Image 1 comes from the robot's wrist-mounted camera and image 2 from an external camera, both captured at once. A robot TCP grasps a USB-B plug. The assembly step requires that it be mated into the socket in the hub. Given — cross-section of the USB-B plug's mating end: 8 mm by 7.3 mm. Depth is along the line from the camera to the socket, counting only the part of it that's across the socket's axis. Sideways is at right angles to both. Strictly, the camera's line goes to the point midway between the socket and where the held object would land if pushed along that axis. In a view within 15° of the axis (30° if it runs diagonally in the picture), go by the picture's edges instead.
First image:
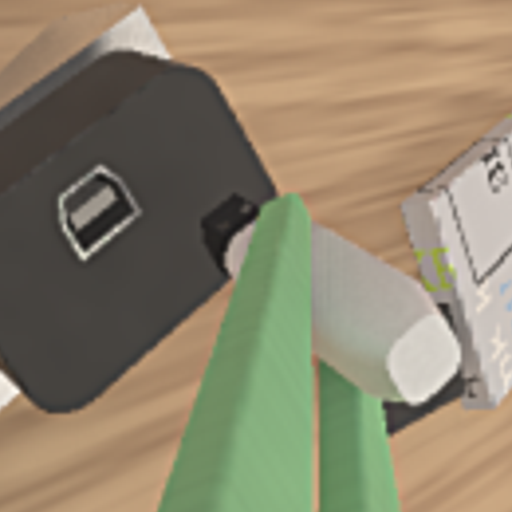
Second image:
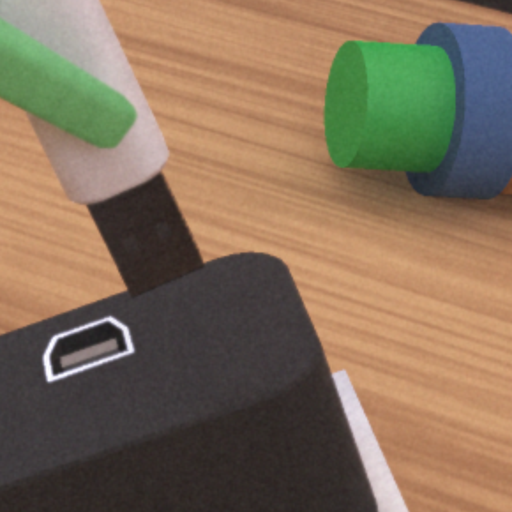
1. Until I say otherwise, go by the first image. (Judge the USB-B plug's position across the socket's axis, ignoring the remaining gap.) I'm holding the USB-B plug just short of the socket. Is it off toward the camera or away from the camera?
It's off away from the camera.

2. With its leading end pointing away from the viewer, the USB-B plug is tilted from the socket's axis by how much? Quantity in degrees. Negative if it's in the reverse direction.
2
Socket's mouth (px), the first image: (95,208)
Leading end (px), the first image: (229,227)
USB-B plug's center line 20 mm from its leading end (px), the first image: (299,274)
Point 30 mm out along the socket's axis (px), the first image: (197,265)
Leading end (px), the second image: (163,267)
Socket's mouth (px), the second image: (86,346)
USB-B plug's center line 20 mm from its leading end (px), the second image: (85,104)
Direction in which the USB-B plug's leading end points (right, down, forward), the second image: [0.44, 0.81, 0.38]
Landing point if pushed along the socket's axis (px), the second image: (196,353)
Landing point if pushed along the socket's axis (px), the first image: (192,210)

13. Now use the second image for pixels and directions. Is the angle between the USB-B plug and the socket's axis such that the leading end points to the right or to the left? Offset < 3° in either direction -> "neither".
Right
